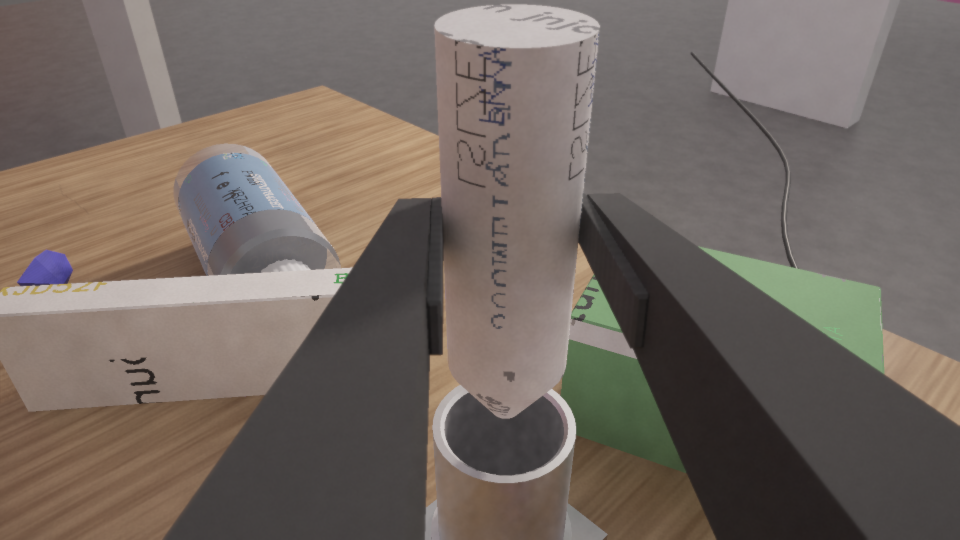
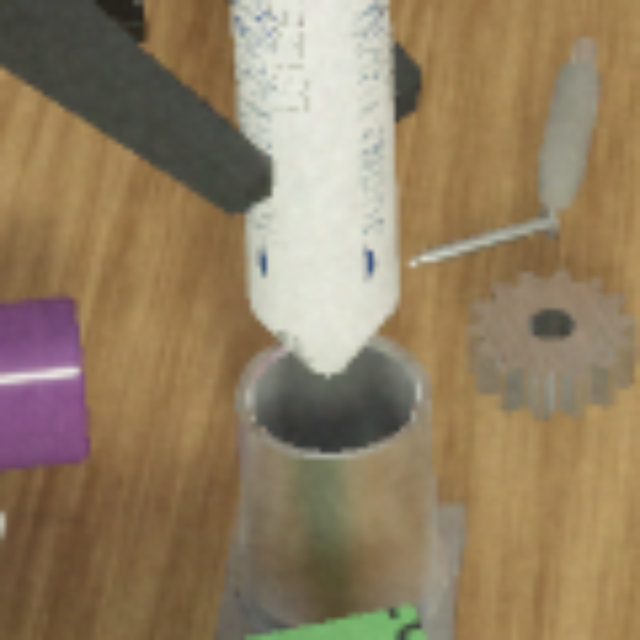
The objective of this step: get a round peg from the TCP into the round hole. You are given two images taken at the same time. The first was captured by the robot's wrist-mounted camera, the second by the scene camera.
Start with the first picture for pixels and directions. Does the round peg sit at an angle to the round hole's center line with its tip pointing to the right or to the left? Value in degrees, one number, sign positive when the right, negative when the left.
0
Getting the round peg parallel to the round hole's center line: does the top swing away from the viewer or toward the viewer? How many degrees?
0°
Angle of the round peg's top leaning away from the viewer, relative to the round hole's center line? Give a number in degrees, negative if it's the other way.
0
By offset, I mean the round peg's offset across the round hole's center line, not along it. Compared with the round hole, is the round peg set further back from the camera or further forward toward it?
Further forward
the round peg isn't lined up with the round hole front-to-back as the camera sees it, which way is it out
forward, toward the camera
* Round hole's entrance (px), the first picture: (504, 423)
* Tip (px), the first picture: (505, 407)
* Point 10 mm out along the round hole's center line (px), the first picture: (505, 390)
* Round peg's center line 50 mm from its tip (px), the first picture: (511, 201)
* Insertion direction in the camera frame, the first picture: [0.00, 0.83, 0.56]
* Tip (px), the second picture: (327, 362)
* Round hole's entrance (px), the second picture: (333, 393)
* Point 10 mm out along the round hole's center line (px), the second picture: (331, 345)
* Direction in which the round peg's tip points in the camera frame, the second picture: [0.03, 0.85, 0.52]
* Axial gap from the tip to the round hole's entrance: 5.9 mm
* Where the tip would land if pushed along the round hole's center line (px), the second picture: (328, 390)
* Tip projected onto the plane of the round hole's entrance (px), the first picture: (504, 427)
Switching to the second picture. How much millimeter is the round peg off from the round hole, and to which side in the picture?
0.7 mm to the left
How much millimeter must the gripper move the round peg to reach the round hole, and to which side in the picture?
0.7 mm to the right
